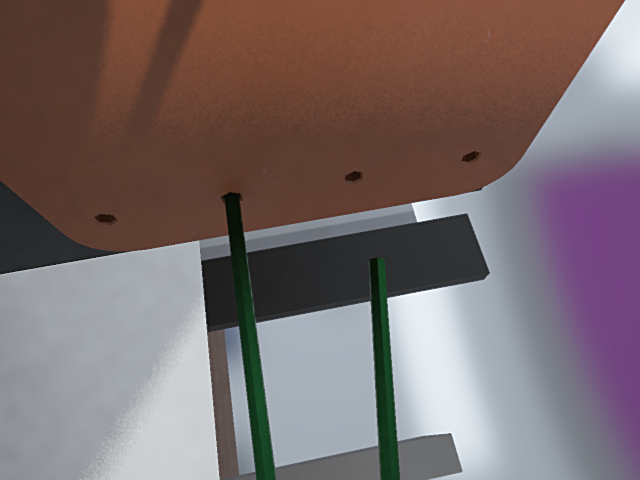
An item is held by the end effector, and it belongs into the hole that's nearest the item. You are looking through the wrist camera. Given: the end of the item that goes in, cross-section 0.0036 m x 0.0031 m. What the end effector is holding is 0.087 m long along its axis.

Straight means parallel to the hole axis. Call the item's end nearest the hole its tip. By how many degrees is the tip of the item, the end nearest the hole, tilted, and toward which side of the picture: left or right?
11° to the right
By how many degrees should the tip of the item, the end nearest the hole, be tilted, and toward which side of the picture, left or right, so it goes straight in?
11° to the left
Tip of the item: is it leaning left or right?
Right.
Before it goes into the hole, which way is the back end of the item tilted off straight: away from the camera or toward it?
The back end is tilted 3° toward the camera.
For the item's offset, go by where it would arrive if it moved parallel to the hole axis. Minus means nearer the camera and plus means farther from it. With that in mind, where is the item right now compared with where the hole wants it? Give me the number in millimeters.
+1 mm
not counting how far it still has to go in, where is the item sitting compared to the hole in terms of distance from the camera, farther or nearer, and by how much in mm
farther, 1 mm
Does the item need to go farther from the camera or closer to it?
Closer to the camera, by 1 mm.
